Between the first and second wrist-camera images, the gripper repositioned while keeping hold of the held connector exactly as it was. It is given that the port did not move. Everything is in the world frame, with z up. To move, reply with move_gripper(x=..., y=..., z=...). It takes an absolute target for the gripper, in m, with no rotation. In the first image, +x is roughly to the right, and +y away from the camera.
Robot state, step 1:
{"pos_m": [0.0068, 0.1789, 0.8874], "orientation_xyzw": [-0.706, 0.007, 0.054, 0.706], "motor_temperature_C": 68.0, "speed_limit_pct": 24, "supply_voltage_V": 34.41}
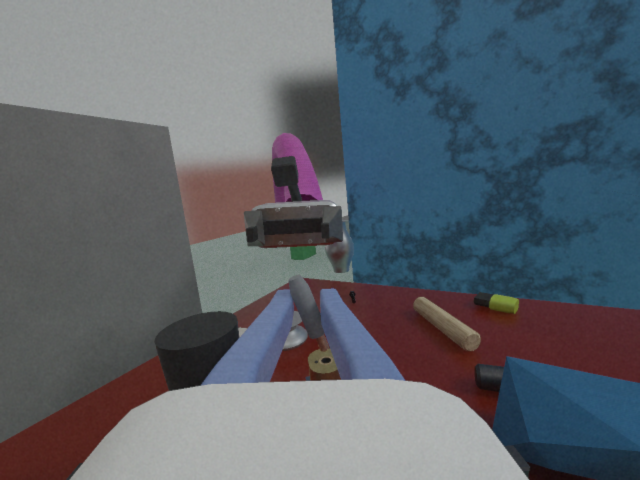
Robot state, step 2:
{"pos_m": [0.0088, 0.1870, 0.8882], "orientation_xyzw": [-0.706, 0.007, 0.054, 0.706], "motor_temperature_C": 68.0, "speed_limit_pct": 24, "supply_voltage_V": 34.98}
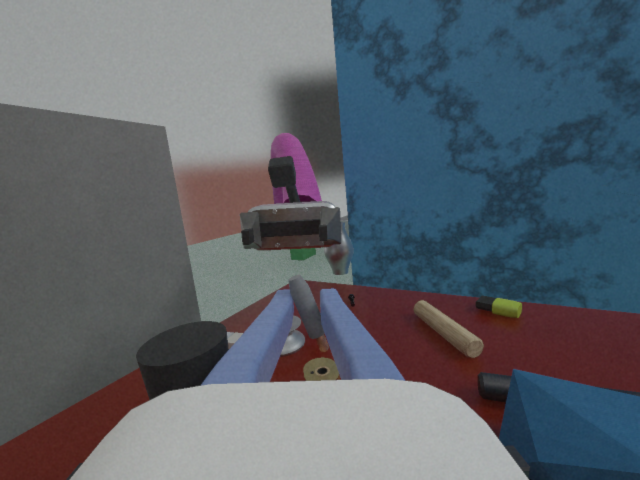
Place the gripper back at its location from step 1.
move_gripper(x=0.0068, y=0.1789, z=0.8874)
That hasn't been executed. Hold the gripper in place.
move_gripper(x=0.0088, y=0.1870, z=0.8882)
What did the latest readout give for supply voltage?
34.98 V
